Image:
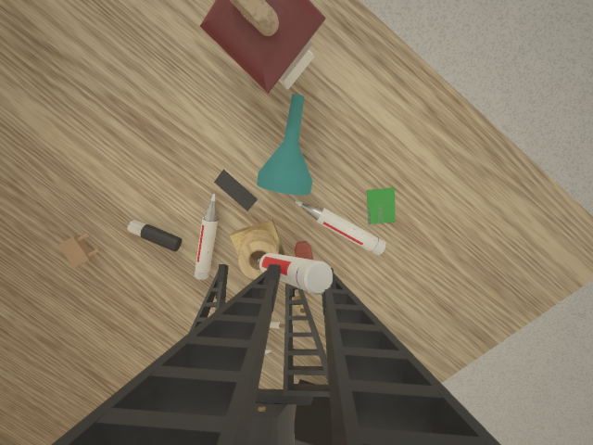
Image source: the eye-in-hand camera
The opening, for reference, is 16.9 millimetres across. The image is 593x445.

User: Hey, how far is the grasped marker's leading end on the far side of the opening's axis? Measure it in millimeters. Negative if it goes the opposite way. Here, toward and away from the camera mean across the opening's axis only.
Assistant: -5
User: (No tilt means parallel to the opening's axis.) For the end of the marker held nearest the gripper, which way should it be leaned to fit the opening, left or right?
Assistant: left
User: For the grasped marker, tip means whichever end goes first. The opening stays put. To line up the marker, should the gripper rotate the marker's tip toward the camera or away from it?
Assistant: Rotate the tip 14° toward the camera.
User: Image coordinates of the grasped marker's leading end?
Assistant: [258, 260]
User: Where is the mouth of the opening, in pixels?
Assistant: [259, 261]
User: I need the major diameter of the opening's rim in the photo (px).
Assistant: 21 px
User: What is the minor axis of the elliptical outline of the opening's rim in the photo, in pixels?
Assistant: 19 px
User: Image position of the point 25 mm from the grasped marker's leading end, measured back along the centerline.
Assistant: [269, 263]
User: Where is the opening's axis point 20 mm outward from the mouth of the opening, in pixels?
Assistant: [259, 269]
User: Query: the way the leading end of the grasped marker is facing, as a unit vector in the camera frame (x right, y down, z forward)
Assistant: [-0.43, 0.05, 0.90]
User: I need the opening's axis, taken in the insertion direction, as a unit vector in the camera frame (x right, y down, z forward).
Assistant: [-0.15, -0.18, 0.97]
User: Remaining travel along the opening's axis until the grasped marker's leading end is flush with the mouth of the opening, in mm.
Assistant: 14 mm
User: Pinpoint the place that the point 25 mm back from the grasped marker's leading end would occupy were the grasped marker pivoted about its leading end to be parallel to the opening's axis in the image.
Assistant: [258, 273]
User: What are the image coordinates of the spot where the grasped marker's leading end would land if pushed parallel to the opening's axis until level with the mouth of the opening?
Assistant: [258, 255]
